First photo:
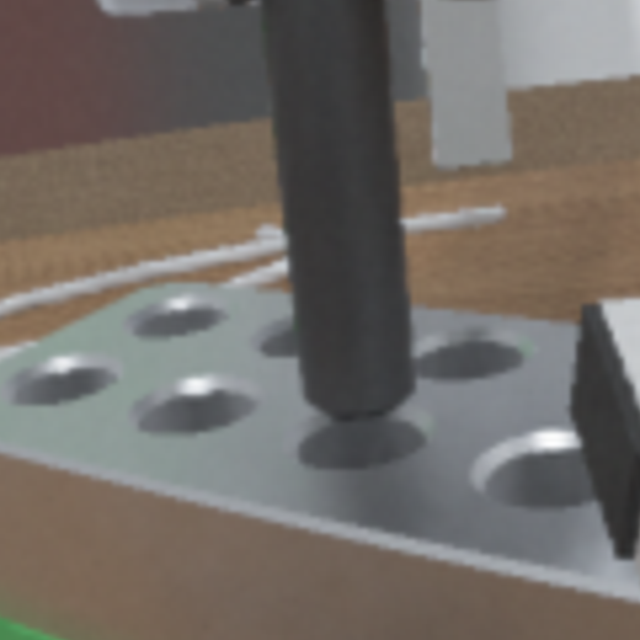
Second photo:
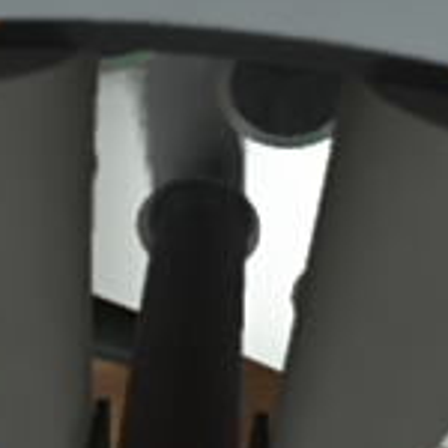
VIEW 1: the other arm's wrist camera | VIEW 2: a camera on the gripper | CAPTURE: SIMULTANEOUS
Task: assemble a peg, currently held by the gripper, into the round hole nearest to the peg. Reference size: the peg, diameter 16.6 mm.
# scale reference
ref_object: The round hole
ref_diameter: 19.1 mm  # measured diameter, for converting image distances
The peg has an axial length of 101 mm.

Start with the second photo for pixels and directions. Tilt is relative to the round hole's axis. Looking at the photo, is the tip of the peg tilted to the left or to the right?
To the left.
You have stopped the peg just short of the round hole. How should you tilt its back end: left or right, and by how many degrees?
Left, 2°
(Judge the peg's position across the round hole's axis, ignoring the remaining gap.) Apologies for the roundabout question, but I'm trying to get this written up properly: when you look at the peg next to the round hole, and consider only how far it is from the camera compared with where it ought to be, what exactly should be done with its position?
Move it farther from the camera
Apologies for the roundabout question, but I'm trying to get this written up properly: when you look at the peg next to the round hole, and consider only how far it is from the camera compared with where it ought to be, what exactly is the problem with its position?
It's too close to the camera
